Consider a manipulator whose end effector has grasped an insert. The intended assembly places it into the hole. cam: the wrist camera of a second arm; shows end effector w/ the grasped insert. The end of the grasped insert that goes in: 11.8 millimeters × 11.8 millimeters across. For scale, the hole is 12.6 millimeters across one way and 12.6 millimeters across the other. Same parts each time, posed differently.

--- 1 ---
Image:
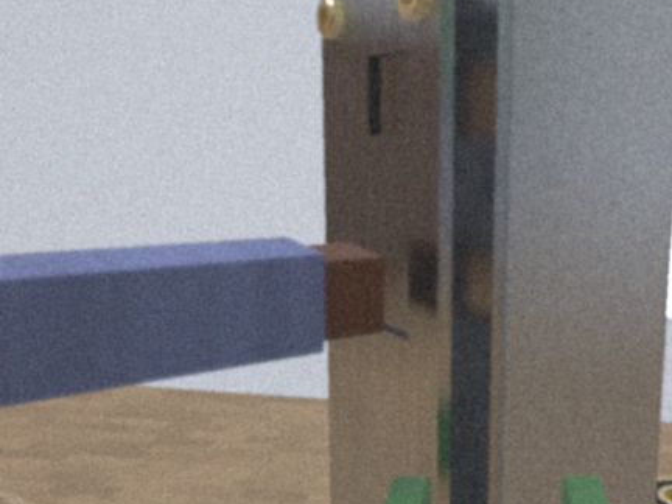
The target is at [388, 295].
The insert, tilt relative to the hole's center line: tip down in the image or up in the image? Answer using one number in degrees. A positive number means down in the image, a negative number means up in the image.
0.0

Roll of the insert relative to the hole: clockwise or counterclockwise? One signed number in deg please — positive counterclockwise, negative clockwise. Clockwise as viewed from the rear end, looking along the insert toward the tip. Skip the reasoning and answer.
-3.8

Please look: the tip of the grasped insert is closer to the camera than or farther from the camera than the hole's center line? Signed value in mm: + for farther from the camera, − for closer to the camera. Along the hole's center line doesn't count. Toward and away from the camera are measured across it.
-3

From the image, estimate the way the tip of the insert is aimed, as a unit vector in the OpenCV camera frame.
[0.78, -0.09, 0.61]

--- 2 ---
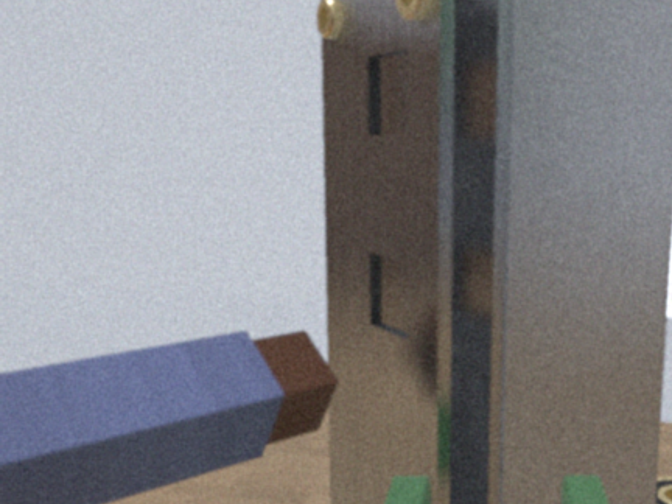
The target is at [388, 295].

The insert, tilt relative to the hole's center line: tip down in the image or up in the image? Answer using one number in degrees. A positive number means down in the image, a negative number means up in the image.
-2.1

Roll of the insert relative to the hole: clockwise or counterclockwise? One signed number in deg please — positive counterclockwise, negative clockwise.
-32.7

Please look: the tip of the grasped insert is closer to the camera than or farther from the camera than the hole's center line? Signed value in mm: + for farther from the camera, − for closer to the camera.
9

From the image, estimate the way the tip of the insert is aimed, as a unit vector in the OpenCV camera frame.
[0.72, -0.11, 0.69]

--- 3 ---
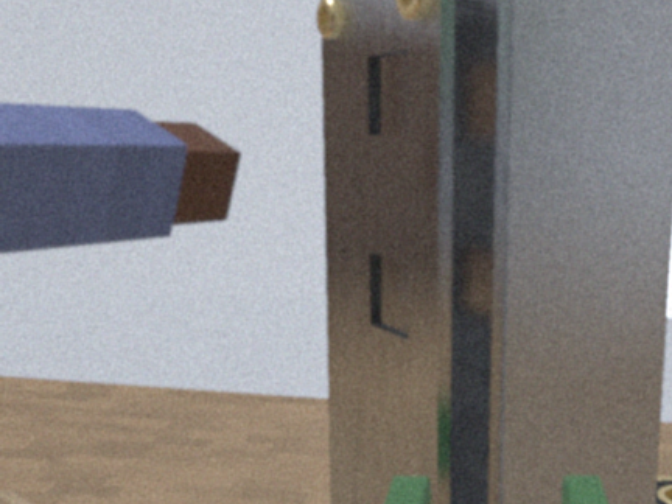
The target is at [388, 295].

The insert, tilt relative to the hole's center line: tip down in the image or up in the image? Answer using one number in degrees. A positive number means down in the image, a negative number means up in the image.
-2.4

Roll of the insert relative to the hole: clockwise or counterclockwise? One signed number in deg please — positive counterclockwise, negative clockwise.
-21.9

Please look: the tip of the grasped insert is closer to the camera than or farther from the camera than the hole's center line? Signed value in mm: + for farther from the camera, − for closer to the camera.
15

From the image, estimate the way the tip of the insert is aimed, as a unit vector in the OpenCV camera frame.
[0.56, -0.13, 0.82]

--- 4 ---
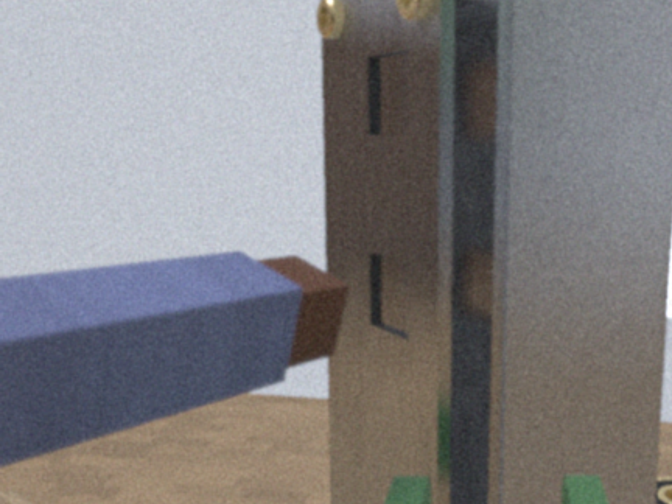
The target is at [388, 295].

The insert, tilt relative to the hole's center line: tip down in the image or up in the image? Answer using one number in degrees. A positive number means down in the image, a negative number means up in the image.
-3.5

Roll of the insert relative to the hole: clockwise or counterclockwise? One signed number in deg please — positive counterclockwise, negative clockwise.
-16.4

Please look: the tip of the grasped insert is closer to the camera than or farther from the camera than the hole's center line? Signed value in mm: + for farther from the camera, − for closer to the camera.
0

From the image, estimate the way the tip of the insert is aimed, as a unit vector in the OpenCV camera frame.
[0.56, -0.12, 0.82]

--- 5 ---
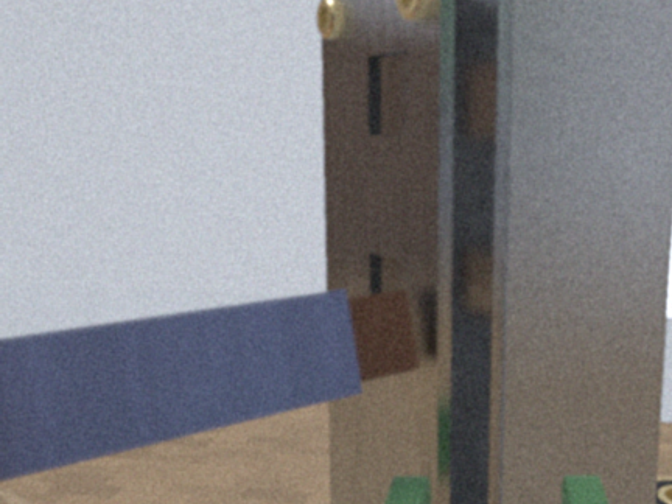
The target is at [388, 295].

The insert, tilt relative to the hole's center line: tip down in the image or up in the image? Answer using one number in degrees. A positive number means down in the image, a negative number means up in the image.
-1.6

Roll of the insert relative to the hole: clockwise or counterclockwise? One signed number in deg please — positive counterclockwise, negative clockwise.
15.2

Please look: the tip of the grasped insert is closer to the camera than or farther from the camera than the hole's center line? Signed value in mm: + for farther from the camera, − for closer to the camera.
-7

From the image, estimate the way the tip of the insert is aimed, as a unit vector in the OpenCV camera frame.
[0.78, -0.12, 0.62]
